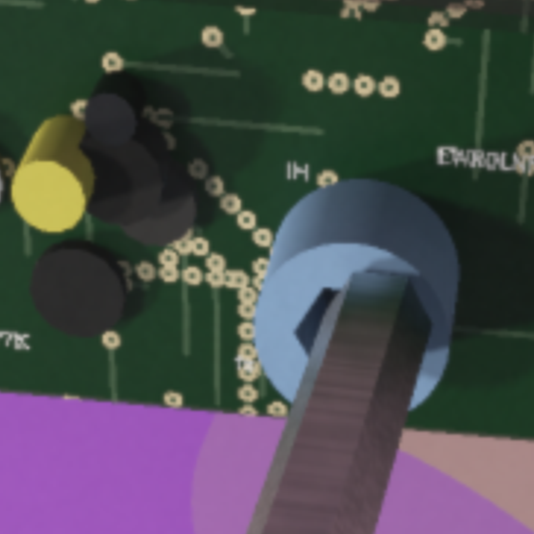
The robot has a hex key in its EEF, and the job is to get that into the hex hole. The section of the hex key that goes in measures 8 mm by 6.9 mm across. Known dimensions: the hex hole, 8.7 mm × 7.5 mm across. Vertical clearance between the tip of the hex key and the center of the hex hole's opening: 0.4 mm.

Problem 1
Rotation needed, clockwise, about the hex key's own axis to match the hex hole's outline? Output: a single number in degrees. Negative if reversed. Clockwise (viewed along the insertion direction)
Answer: 0
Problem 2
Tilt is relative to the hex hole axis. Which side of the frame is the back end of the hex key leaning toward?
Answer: Left
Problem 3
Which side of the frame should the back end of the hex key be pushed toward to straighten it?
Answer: Right
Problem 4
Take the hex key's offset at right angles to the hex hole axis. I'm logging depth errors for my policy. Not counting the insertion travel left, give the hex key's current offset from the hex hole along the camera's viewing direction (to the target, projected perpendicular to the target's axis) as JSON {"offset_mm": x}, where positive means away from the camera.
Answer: {"offset_mm": -2.5}
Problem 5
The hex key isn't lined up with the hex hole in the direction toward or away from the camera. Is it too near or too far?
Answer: Too near
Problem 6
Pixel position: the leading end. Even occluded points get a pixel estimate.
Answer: (380, 315)
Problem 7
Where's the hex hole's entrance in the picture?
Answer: (351, 337)
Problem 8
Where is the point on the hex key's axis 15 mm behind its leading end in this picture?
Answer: (346, 419)
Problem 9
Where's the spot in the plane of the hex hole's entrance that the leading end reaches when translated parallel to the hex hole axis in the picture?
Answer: (380, 312)
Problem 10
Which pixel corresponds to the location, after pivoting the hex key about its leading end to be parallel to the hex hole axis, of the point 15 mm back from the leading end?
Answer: (359, 420)
